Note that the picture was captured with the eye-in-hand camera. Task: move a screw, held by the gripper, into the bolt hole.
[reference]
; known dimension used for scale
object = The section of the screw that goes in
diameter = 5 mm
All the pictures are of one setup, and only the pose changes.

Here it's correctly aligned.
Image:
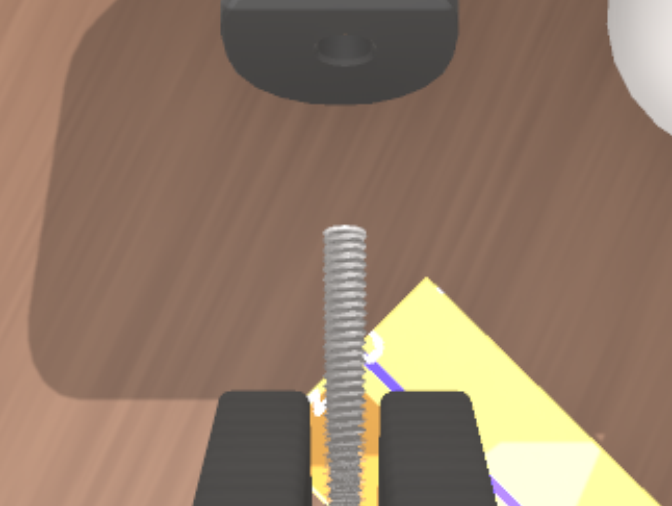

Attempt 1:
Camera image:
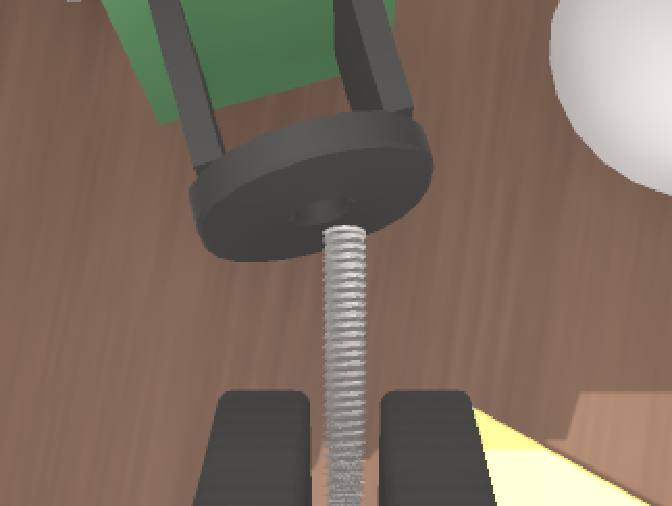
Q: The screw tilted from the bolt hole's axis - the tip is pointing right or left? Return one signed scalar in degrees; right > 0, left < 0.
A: 16
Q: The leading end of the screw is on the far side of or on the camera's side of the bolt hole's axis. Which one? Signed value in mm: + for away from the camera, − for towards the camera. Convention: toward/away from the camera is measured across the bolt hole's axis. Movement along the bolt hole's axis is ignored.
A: 2.0
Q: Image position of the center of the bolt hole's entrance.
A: (322, 212)
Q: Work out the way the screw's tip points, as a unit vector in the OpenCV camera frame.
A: [0.00, -1.00, 0.07]

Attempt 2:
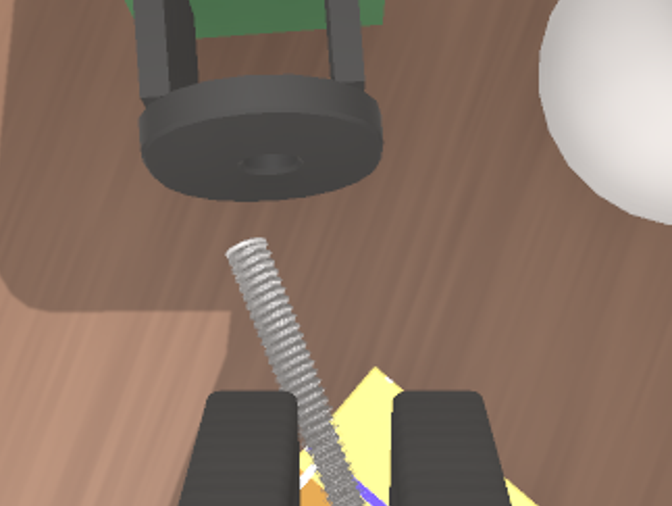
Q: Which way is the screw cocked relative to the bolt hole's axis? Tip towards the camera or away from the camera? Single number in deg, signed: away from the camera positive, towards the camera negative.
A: 2
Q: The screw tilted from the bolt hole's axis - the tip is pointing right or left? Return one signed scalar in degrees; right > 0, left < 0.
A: -17
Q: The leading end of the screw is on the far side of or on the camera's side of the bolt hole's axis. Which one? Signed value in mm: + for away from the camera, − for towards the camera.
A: -0.5
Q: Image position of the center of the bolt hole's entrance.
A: (270, 164)
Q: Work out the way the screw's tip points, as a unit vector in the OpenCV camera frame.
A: [-0.37, -0.93, 0.04]

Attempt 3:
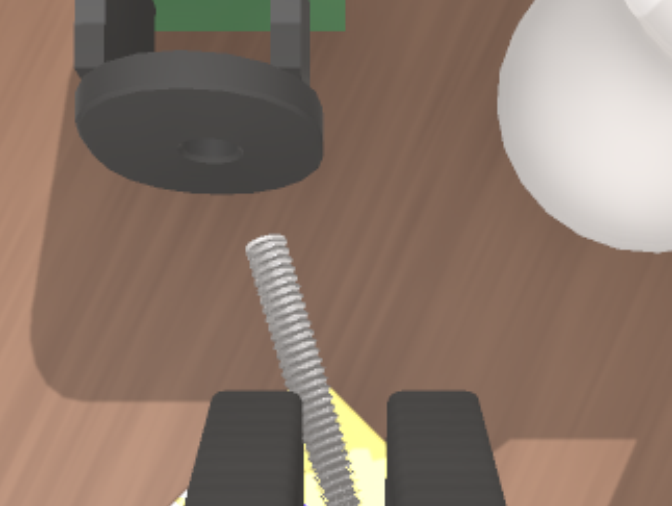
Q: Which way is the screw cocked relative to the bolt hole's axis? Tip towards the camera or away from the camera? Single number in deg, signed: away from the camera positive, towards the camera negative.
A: 5
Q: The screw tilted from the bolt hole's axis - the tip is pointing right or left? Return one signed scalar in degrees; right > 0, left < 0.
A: -16
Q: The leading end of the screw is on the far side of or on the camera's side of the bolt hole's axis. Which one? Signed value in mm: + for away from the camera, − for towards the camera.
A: 1.7
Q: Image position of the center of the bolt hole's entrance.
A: (210, 151)
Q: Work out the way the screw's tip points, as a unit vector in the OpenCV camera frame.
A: [-0.29, -0.95, 0.11]

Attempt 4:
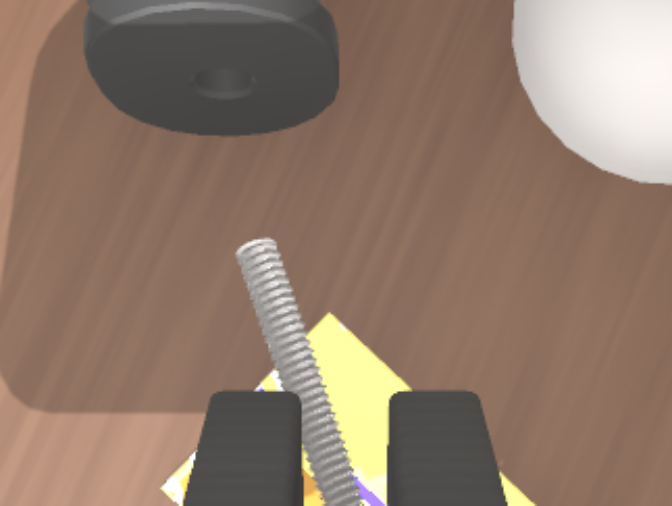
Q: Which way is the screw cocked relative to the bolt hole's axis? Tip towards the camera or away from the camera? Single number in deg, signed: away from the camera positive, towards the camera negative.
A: 7
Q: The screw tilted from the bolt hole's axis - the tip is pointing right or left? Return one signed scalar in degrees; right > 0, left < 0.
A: -17
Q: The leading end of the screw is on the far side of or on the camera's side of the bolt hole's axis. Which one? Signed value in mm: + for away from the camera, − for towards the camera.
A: 6.5
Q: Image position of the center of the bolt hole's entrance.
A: (223, 84)
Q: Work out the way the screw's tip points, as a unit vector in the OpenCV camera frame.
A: [-0.33, -0.93, 0.15]

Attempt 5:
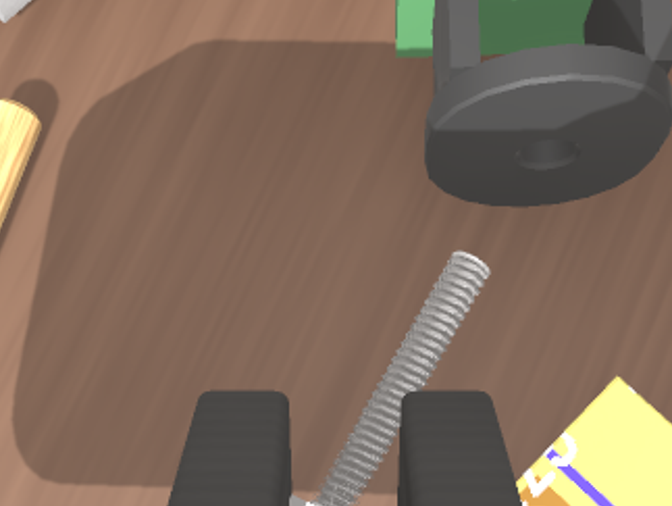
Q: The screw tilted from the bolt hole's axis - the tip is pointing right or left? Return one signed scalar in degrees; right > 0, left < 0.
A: 30
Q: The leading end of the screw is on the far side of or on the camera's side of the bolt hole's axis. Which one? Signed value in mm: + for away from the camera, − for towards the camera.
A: 0.6
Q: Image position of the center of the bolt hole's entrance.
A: (547, 155)
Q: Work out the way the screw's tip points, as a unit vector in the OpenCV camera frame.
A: [0.50, -0.86, 0.10]

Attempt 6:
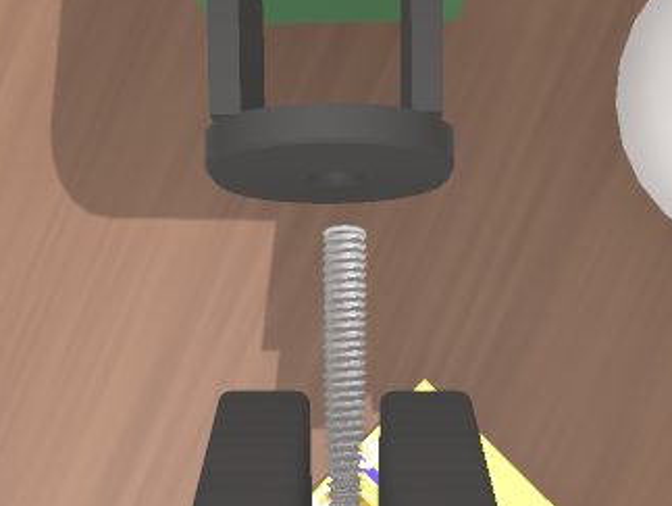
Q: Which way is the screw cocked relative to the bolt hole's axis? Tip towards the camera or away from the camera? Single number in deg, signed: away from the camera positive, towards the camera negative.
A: 8
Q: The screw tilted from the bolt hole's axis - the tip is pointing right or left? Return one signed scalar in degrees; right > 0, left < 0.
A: 1
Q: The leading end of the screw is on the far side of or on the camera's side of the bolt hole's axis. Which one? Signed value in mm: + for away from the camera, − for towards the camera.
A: 2.8
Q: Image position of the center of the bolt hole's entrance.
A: (336, 178)
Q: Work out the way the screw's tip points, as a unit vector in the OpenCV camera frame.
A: [0.00, -1.00, 0.07]

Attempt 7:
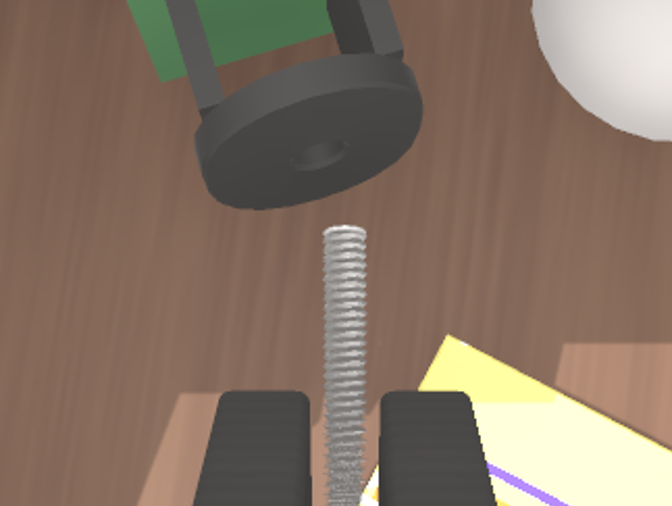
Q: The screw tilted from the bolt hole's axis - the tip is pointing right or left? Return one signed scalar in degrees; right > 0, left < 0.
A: 17
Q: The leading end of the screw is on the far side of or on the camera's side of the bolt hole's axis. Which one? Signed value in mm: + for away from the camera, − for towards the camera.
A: -3.8
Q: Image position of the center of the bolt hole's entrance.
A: (320, 156)
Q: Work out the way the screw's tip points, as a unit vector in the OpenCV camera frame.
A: [0.00, -1.00, 0.07]
